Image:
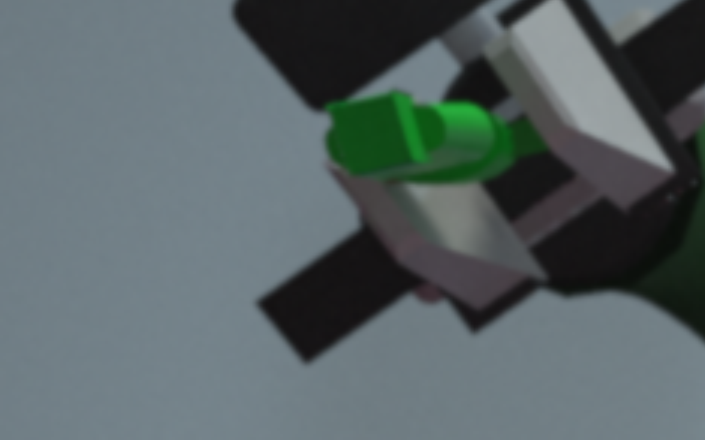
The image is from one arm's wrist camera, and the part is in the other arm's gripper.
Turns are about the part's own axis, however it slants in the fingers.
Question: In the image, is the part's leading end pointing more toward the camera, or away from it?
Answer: Toward
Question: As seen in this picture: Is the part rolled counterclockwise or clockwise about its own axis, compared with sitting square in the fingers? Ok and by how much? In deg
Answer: Clockwise, 20.7 degrees
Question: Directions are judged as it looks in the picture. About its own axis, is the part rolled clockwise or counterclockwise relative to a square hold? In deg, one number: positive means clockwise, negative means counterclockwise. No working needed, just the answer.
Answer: +20.7
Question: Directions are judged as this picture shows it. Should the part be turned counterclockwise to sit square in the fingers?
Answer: Yes
